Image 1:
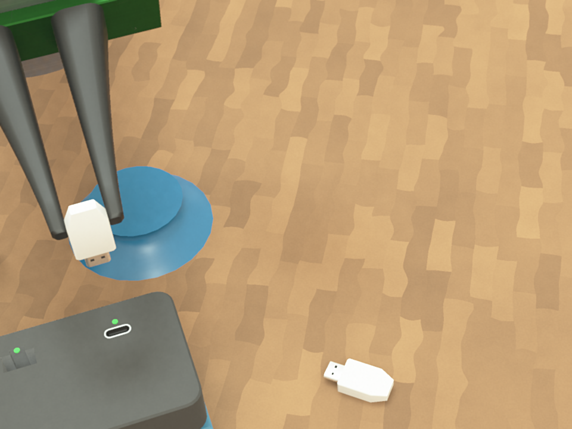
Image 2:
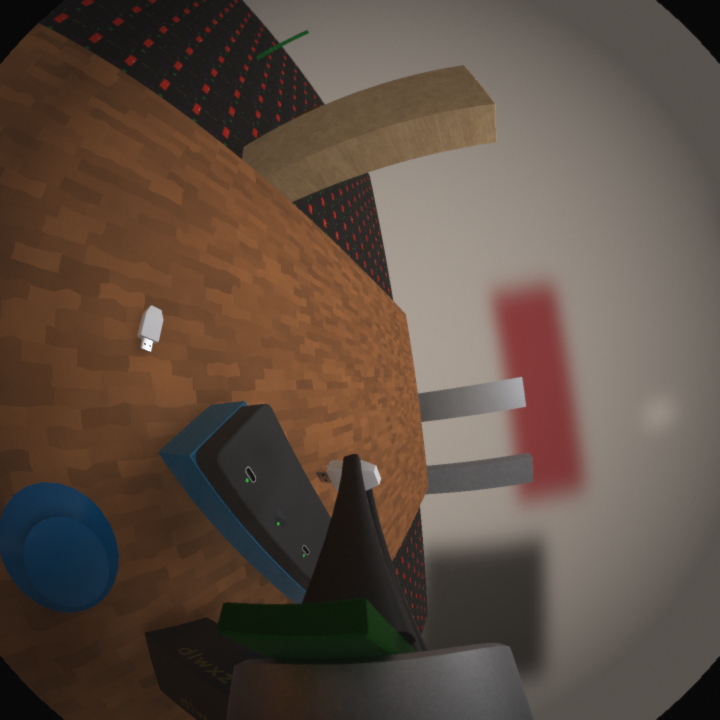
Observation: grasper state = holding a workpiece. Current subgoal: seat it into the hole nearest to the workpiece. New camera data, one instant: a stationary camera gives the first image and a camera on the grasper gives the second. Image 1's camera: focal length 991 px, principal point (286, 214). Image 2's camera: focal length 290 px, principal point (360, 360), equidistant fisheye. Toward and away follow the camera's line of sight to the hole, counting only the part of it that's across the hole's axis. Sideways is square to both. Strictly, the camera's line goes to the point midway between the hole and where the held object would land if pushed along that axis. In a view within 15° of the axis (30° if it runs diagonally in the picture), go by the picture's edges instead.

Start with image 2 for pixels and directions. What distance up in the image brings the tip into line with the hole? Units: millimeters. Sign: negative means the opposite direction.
-1

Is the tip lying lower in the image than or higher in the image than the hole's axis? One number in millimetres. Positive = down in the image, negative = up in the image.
-1

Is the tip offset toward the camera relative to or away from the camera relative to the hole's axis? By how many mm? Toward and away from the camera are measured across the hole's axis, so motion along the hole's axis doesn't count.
0 mm
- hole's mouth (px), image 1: (117, 331)
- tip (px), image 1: (98, 262)
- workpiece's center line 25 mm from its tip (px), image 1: (84, 212)
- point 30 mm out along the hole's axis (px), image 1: (102, 280)
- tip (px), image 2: (318, 475)
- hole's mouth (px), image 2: (250, 474)
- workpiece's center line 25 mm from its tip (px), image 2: (371, 475)
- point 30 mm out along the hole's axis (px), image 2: (297, 477)
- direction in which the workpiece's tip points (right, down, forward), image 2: [-0.92, 0.16, 0.35]
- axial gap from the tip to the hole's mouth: 41 mm
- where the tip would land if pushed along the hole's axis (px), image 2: (251, 472)
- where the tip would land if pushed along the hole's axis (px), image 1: (120, 333)
